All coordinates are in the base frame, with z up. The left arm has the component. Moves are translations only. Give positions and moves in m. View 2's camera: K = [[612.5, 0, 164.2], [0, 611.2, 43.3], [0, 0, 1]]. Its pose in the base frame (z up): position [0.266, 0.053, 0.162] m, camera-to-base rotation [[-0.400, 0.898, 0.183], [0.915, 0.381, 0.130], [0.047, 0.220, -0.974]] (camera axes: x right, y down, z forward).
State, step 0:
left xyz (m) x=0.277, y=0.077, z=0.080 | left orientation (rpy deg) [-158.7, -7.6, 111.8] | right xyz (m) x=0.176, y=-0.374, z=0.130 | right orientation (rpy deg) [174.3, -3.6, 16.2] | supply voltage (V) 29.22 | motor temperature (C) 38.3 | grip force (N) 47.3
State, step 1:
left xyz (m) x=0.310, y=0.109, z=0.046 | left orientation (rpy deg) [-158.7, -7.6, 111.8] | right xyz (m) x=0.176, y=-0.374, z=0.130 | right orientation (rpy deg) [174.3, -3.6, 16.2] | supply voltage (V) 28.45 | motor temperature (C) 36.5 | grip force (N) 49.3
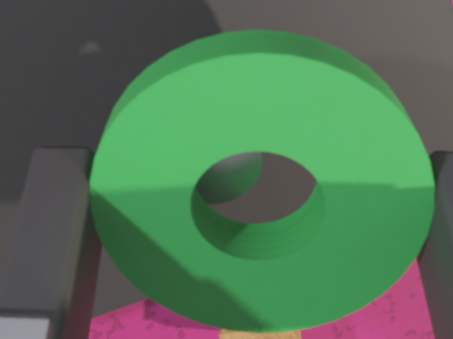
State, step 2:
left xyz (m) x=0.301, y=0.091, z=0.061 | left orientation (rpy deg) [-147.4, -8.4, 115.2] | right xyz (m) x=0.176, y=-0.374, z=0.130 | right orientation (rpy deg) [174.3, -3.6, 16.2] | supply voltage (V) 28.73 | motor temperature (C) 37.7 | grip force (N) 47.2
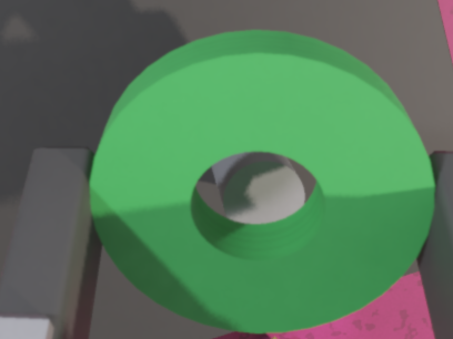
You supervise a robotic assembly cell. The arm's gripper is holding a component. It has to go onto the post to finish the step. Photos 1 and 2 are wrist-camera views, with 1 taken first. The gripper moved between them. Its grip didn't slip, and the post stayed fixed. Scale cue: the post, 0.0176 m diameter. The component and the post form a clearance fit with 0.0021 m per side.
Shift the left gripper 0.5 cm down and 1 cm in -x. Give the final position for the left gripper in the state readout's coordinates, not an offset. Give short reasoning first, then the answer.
Now at x=0.301, y=0.091, z=0.061
Move by x=-0.010, y=0.000, z=-0.005
x: 0.301 - 0.010 = 0.291
y: 0.091 + 0.000 = 0.091
z: 0.061 - 0.005 = 0.056
Final answer: x=0.291, y=0.091, z=0.056
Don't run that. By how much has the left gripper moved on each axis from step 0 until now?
x=0.024, y=0.014, z=-0.019
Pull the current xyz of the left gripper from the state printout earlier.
x=0.301, y=0.091, z=0.061
